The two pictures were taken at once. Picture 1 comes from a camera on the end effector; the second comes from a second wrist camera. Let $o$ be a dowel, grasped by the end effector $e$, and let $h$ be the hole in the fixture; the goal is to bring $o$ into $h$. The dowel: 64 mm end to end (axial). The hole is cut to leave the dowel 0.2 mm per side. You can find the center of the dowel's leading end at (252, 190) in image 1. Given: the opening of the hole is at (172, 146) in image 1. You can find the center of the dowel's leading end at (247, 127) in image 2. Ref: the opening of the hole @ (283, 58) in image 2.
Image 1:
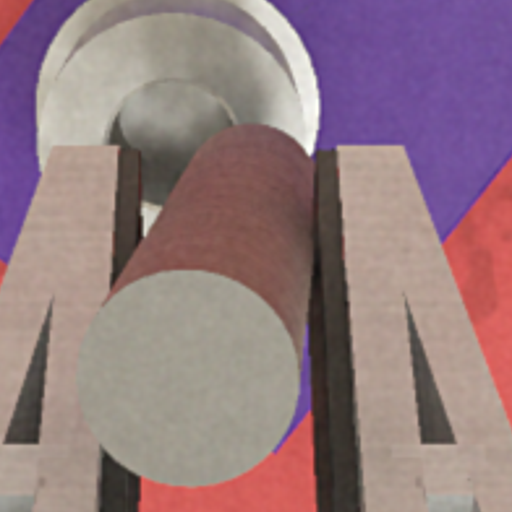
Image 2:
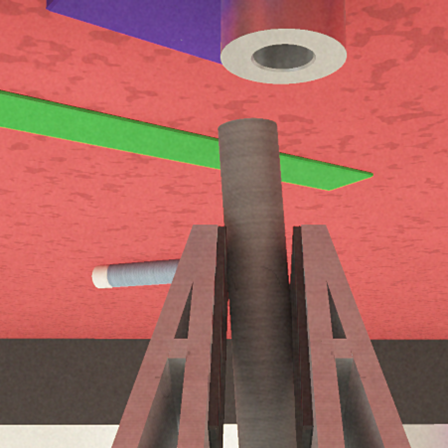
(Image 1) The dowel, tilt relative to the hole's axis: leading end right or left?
Right
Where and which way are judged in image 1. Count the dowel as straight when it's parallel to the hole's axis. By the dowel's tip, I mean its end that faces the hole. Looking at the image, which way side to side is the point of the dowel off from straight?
Right
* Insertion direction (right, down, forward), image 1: [0.00, -0.20, 0.98]
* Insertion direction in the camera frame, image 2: [0.00, -0.98, 0.19]
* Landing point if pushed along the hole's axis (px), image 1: (249, 157)
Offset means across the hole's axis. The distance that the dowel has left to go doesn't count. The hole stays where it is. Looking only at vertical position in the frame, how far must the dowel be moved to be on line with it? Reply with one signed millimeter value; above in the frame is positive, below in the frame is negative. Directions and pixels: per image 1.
+1 mm
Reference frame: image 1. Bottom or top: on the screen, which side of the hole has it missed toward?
bottom
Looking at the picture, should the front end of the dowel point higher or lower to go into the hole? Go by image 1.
higher
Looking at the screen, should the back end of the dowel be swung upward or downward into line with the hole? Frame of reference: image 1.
downward
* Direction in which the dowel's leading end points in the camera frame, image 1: [0.07, -0.15, 0.99]
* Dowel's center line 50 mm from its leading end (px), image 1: (207, 319)
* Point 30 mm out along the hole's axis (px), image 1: (163, 220)
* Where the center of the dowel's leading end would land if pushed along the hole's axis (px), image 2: (247, 56)
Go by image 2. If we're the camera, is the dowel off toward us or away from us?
toward us
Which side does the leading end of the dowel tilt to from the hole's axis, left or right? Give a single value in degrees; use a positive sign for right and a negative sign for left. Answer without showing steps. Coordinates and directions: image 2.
-4
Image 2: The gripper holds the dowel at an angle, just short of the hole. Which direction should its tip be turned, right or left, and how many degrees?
Right, 4 degrees
